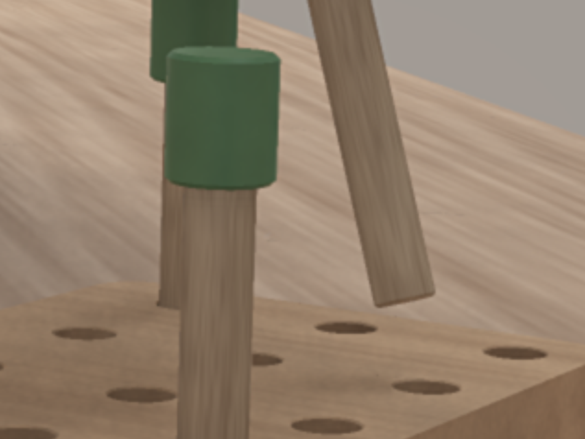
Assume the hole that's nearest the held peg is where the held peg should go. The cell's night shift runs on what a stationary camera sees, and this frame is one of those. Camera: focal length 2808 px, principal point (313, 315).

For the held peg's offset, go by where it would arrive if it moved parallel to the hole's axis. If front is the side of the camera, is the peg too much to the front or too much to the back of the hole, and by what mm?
Too much to the back, 2 mm.
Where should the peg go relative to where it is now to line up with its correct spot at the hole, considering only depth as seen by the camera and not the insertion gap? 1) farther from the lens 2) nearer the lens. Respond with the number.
2
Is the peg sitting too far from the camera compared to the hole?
Yes
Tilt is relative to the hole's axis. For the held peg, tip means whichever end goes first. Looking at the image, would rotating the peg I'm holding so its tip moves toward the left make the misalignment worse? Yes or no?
No
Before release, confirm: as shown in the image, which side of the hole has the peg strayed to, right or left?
Left
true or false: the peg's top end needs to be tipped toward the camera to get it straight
true
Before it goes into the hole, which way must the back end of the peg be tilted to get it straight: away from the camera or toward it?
The back end must be tilted 13° toward the camera.
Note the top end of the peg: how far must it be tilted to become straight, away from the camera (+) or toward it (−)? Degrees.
-13°
